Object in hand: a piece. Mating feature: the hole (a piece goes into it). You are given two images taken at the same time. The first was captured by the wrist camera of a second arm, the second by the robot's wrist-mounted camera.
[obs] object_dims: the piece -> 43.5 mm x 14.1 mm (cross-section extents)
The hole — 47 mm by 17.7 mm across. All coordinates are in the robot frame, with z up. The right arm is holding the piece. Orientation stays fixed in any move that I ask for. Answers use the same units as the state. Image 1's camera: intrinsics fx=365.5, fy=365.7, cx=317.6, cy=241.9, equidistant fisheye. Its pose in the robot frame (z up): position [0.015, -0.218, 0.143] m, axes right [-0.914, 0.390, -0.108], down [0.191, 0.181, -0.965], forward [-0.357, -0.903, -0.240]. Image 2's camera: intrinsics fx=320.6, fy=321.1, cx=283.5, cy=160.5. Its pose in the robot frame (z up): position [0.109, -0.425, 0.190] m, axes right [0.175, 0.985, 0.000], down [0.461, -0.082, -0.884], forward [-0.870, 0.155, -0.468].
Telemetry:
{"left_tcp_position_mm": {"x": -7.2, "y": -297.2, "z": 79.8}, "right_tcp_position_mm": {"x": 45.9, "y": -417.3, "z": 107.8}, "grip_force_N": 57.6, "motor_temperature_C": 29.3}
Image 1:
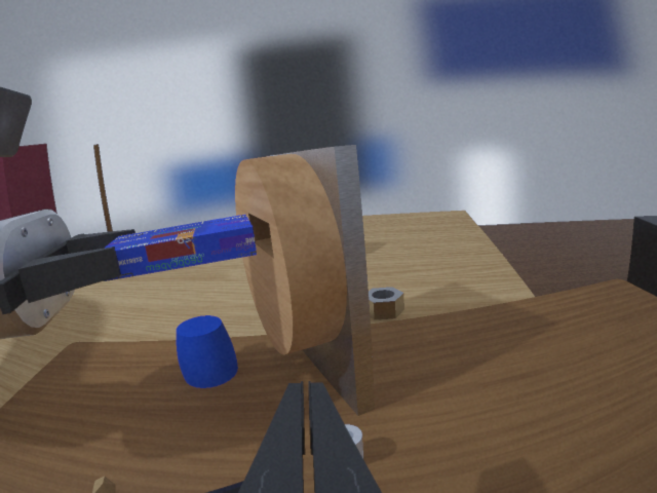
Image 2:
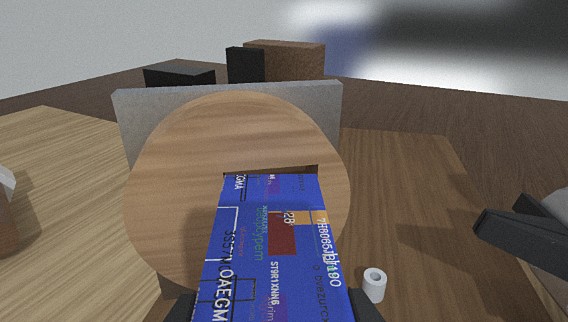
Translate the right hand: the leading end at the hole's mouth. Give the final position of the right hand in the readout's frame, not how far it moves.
{"x": 41.3, "y": -416.1, "z": 106.6}

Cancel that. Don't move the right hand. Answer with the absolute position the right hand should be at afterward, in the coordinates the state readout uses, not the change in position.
{"x": 45.9, "y": -417.3, "z": 107.8}
